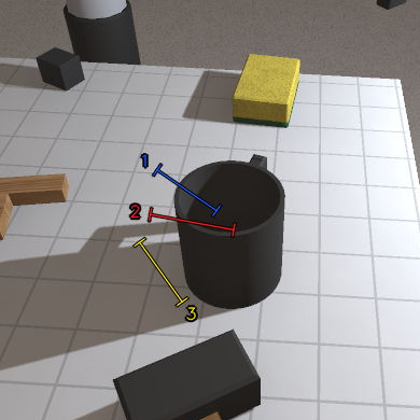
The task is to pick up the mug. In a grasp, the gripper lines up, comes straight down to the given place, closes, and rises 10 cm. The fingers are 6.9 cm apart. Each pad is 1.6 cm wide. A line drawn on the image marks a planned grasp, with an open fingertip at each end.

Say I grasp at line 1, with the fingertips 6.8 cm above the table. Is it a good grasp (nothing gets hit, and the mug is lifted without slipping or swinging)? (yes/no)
yes
